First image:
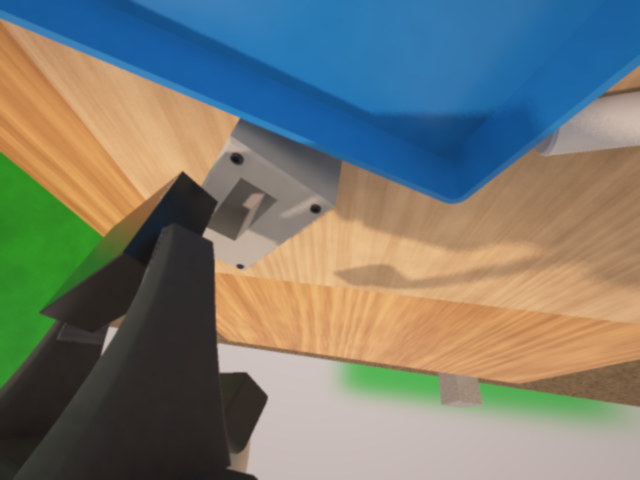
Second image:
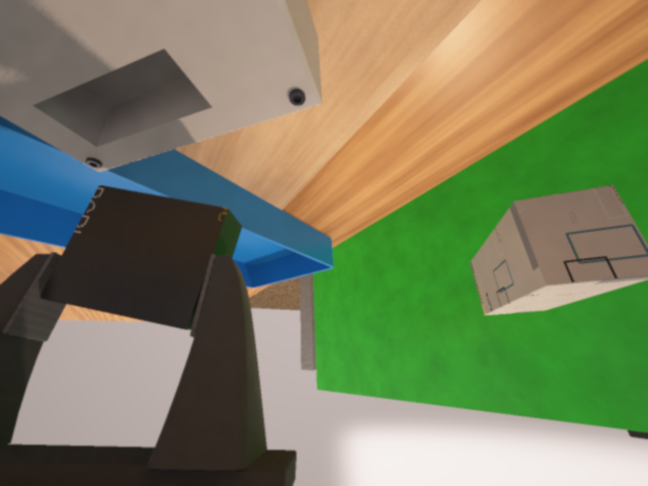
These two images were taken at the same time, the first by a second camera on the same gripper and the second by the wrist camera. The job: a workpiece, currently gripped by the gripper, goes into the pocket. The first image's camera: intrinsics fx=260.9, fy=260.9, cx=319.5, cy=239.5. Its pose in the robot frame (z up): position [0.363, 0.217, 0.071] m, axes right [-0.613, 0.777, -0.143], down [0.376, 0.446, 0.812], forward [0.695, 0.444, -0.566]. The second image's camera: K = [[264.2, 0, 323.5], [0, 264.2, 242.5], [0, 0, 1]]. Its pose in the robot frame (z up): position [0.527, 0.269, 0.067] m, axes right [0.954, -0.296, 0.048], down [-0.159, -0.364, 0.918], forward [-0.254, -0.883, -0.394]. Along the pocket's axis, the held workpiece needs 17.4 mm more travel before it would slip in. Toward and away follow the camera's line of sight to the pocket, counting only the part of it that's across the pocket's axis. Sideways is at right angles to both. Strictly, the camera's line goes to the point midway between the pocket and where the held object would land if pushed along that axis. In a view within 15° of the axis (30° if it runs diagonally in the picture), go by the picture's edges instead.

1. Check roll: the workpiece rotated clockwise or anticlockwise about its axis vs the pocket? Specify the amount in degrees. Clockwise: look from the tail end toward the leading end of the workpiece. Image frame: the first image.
clockwise, 17°

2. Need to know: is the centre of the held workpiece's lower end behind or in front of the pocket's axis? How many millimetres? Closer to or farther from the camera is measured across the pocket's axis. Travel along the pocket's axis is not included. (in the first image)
in front, 4 mm

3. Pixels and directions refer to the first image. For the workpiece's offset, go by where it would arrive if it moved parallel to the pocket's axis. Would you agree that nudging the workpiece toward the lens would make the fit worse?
Yes

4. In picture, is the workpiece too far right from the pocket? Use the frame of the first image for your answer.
No

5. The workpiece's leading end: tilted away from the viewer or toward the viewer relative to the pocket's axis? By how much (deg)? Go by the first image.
away, 15°

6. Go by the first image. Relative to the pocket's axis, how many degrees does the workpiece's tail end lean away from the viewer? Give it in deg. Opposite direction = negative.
-15
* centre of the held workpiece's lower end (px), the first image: (162, 215)
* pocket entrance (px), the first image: (237, 214)
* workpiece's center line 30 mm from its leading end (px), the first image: (116, 283)
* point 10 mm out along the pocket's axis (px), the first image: (229, 232)
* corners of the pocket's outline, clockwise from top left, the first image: (240, 177), (278, 200), (235, 241), (204, 226)
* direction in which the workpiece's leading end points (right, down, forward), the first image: [-0.01, -0.69, 0.72]
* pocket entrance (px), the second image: (124, 106)
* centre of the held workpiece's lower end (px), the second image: (175, 206)
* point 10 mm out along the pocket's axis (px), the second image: (114, 134)
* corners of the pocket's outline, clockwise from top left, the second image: (32, 105), (164, 48), (212, 107), (96, 146)
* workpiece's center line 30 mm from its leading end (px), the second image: (137, 296)
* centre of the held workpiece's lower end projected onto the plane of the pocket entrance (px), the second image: (183, 164)
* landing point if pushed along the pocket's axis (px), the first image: (184, 181)
